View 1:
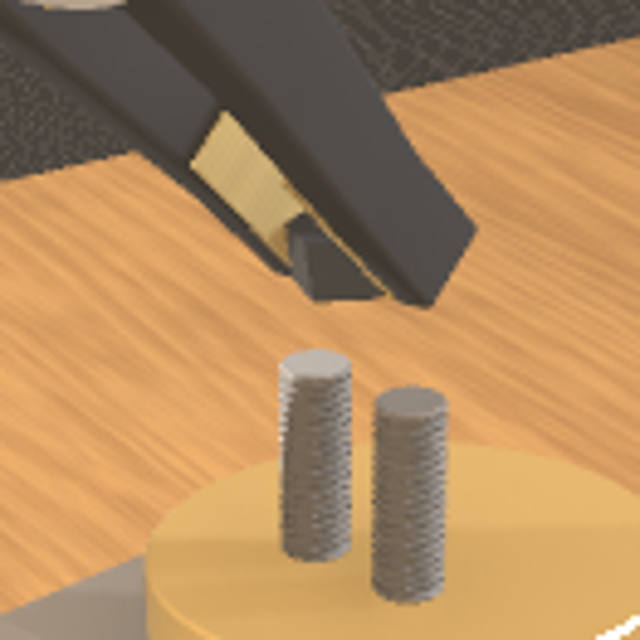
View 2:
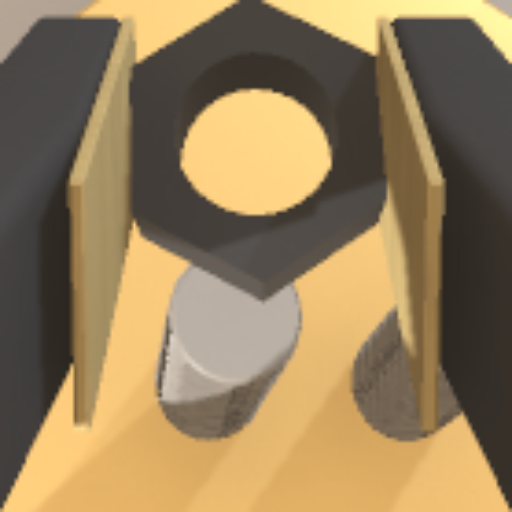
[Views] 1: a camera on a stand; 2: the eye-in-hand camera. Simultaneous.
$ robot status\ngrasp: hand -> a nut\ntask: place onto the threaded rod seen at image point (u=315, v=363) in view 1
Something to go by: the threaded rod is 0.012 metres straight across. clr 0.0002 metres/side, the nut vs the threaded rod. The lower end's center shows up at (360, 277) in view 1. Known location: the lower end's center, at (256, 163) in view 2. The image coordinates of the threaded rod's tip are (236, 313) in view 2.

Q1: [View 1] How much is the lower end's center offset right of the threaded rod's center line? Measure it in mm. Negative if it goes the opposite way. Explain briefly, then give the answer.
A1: Lower end at (360, 277), threaded rod at (315, 363)
Gap along the axis ≈ 12.0 mm
Pushed straight on, it lands at (360, 347)
Its miss has a component of 44.5 px right
Scale that way ≈ 6.26 px/mm
Offset = 44.5 / 6.26 = 7.1 mm
Answer: 7.1
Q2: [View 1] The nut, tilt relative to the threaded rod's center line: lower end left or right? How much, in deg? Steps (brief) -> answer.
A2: Lower end at (360, 277)
10 mm back along its center line: (352, 218)
If it were straight, that would be at (360, 218)
The difference has a component of 8.7 px left
At about 6.36 px/mm, that's 8.7 / 6.36 = 1.4 mm
Its top leans asin(1.4 / 10) = 8° that way, so its lower end points right
Answer: Right, 8°
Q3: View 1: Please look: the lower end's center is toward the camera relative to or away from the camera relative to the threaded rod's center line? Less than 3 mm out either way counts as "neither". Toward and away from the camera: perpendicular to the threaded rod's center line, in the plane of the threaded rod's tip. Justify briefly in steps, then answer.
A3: View 1: lower end at (360, 277), threaded rod at (315, 363)
View 2: lower end at (256, 163), threaded rod at (236, 313)
Let g be the gap along the axis, d the offset away from view 1's camera, and s the offset to the right in view 1
s ≈ 7.1 mm
In view 1 it looks 13.4 mm out along the axis: 0.92 g + 0.4 d = 13.4
In view 2 it looks -3.1 mm across the axis (right is positive): -0.93 d + 0.38 s = -3.1
Solving: g = 11.9 mm, d = 6.2 mm
Answer: Away
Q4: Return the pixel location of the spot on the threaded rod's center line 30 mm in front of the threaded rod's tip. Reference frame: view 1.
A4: (315, 184)
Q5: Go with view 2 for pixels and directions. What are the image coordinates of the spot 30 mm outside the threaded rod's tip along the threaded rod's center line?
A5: (276, 212)
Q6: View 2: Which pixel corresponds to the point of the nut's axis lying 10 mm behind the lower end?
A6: (256, 132)
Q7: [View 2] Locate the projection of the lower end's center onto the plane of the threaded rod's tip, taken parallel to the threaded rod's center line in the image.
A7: (242, 205)
